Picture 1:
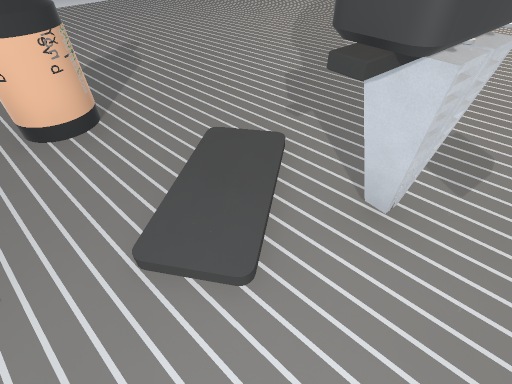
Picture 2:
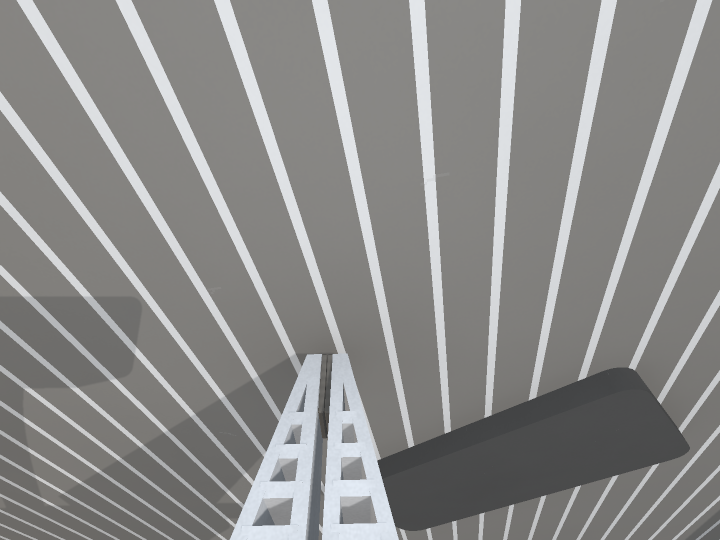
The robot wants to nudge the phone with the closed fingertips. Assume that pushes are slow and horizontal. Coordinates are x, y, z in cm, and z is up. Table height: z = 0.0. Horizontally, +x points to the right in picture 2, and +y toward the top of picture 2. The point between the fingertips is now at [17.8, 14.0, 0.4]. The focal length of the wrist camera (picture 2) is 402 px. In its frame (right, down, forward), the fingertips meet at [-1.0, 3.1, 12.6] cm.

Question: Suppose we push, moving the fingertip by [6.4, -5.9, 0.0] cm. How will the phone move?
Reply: It slides, and turns clockwise by about 10° (seen from above).

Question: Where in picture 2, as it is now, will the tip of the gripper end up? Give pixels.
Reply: [492, 451]

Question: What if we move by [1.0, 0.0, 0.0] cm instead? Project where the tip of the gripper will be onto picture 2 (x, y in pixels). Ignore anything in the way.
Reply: [362, 368]

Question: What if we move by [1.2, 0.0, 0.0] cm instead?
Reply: [365, 367]
